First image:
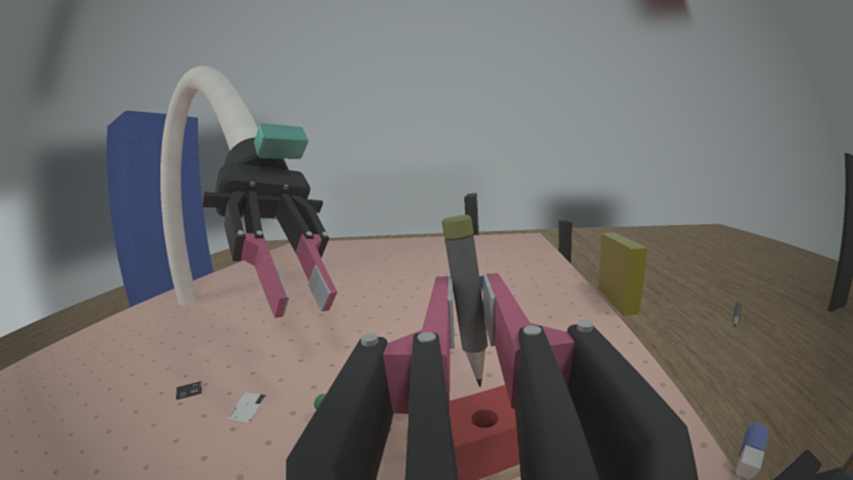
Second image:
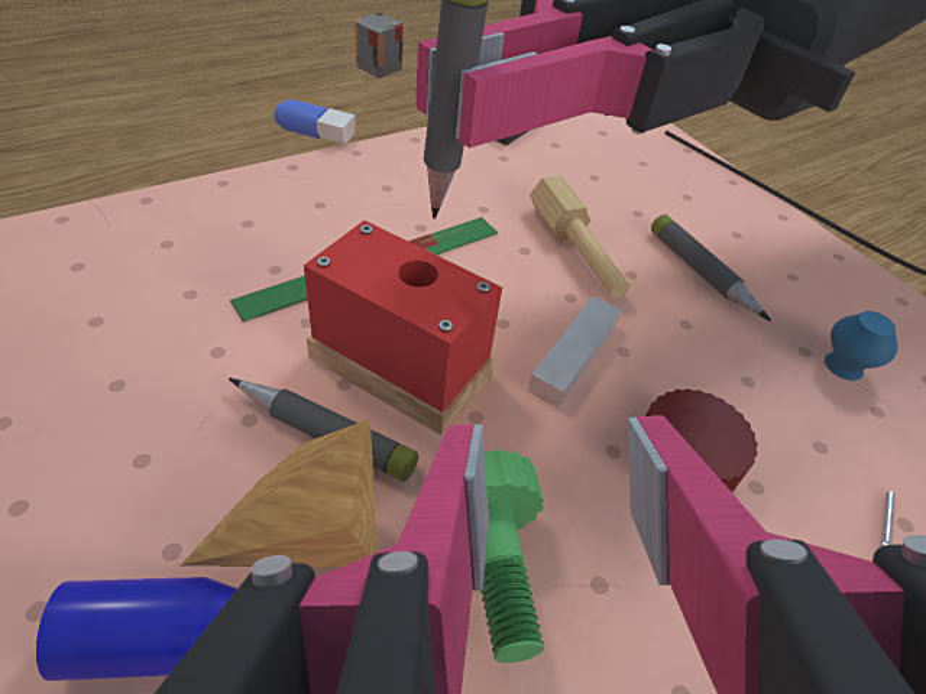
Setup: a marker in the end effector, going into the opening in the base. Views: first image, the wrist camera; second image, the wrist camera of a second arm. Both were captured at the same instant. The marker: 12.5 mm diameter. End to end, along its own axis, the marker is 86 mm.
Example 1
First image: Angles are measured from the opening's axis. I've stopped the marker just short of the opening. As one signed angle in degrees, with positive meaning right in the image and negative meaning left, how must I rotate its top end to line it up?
6°
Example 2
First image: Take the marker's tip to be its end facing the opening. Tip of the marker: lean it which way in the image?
Left
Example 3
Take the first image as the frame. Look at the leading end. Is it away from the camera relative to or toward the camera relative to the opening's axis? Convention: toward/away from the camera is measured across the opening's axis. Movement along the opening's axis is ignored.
toward
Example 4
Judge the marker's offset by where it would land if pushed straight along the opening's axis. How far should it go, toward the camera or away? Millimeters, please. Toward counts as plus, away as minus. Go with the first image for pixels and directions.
-3.6 mm
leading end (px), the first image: (480, 386)
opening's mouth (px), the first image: (484, 418)
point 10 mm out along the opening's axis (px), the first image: (485, 405)
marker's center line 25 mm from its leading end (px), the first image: (474, 345)
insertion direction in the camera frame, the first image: [0.07, 0.98, 0.19]
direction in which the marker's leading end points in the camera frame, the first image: [0.17, 0.97, 0.17]
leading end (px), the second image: (434, 218)
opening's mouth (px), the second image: (418, 273)
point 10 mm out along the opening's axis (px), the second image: (419, 253)
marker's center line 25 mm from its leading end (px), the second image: (442, 160)
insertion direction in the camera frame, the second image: [-0.09, 0.68, 0.73]
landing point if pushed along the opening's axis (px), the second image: (430, 275)
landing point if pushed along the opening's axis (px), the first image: (479, 422)
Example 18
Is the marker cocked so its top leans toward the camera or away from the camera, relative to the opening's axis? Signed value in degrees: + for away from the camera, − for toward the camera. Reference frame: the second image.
-5
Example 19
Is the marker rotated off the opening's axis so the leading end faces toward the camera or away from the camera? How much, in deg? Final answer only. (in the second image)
5 degrees away
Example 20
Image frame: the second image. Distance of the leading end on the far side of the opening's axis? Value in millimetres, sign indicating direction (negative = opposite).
-0.6
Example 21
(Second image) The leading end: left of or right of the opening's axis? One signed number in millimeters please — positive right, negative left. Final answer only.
4.6
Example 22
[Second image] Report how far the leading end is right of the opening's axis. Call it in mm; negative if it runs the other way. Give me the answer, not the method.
4.6
